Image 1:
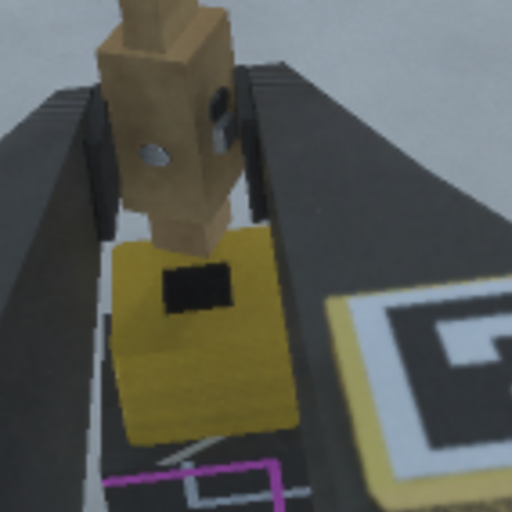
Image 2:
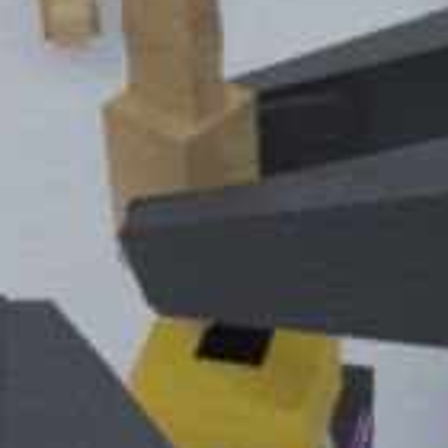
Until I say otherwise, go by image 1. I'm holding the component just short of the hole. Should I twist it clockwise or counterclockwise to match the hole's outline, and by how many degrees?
Counterclockwise, 26 degrees.
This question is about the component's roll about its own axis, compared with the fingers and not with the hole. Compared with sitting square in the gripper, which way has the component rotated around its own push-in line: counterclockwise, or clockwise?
It has rotated clockwise, by 26 degrees.
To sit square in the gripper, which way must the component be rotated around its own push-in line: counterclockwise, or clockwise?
It must be rotated counterclockwise, by 26 degrees.
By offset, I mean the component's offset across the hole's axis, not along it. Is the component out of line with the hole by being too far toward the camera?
No
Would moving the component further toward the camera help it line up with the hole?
Yes
